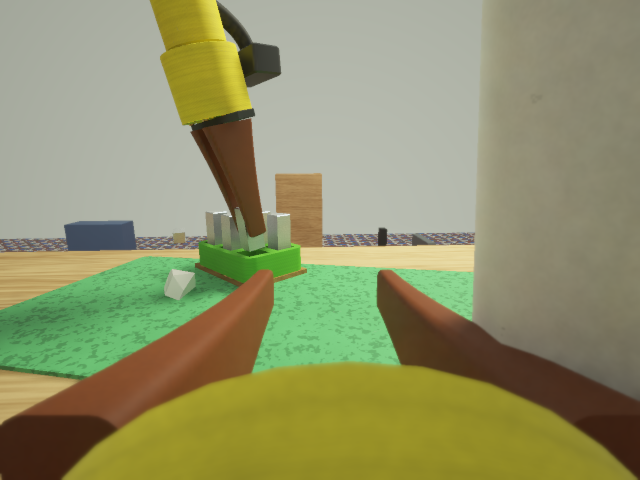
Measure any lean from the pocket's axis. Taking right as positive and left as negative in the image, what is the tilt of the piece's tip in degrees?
6.7°
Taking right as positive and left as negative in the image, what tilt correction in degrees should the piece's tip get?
-6.7°
